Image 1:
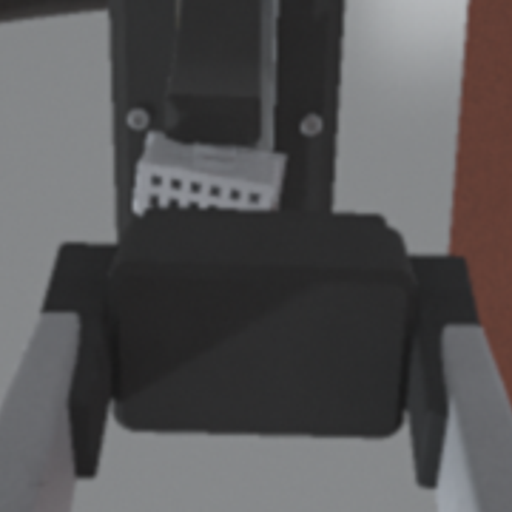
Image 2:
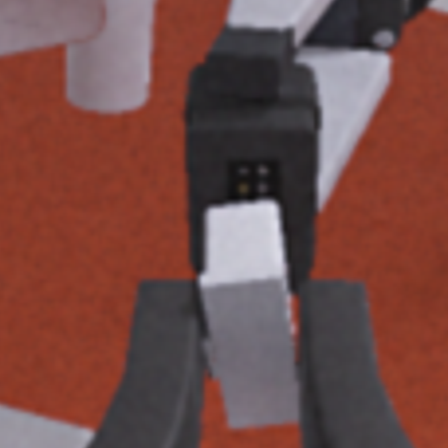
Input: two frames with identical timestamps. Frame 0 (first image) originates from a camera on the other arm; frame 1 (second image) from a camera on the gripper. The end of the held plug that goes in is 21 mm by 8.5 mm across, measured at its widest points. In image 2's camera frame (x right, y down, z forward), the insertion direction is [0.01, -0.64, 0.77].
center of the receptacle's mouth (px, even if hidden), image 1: (263, 276)
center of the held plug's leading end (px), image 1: (204, 199)
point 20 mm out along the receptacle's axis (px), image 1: (265, 223)
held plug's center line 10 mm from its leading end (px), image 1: (210, 180)
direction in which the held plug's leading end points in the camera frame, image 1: [-0.02, 0.44, -0.90]
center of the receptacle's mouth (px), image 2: (252, 218)
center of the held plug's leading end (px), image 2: (251, 272)
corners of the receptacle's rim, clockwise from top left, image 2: (224, 158), (282, 158), (279, 273), (225, 273)
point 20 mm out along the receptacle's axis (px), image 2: (253, 293)
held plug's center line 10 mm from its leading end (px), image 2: (253, 323)
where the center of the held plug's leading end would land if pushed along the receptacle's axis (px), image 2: (250, 165)
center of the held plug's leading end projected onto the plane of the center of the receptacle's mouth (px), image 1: (191, 270)

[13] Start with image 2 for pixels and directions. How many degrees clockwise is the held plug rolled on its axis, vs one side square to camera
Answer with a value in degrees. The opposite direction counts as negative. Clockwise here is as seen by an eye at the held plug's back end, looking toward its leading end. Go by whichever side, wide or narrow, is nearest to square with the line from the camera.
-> -5

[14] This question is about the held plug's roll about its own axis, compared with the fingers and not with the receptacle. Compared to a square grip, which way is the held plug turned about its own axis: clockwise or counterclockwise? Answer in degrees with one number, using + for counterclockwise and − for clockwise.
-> 7

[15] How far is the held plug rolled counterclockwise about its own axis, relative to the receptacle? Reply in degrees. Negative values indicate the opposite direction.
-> 7

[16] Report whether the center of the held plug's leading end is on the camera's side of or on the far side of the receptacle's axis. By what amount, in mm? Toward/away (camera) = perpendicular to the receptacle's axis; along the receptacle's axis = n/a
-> 9.4 mm to the camera's side

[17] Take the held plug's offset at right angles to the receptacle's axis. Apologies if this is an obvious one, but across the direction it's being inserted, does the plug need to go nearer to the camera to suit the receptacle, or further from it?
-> further

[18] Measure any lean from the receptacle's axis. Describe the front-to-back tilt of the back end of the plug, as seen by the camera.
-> Leaning away from the camera

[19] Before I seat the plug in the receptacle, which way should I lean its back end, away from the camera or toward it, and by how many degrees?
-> Toward the camera, by 3 degrees.

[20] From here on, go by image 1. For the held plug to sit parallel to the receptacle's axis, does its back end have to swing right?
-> no

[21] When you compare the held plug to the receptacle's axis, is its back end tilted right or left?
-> right
